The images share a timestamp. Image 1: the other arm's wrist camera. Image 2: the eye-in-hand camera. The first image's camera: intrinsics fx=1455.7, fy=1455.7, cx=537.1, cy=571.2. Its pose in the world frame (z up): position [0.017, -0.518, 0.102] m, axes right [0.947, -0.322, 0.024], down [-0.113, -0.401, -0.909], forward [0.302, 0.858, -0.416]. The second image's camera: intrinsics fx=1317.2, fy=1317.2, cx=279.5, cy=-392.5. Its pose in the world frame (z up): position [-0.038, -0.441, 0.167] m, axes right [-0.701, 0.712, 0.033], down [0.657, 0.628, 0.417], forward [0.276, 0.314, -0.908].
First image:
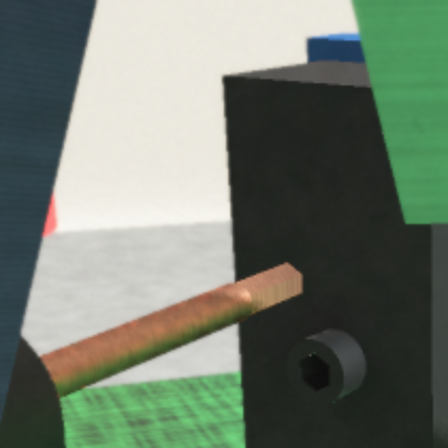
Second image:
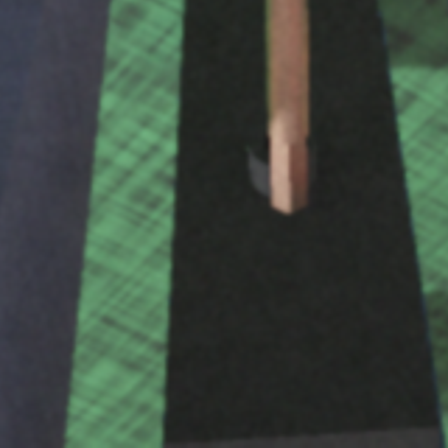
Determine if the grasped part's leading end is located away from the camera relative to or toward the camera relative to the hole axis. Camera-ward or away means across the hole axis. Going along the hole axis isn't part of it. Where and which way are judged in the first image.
Toward
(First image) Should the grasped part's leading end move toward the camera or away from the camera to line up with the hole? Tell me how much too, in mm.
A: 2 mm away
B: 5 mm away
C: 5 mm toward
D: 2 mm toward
B
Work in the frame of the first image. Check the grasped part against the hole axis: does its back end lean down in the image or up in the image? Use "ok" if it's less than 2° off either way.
ok
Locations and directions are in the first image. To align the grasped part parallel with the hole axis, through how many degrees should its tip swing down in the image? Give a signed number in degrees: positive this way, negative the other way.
0.8
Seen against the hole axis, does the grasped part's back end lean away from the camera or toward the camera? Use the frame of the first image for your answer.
Away
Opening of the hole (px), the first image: (314, 372)
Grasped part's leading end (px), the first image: (289, 280)
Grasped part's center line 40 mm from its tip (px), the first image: (38, 382)
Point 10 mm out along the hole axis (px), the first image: (267, 395)
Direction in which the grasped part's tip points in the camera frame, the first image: [0.44, -0.39, 0.81]
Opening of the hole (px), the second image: (281, 139)
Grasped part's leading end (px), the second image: (289, 199)
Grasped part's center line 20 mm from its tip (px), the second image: (287, 55)
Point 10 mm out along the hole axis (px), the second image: (277, 75)
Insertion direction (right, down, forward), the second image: [0.05, 0.91, 0.42]
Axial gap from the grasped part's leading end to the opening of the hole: 3 mm
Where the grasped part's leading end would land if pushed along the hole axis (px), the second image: (290, 222)
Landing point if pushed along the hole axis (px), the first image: (306, 274)
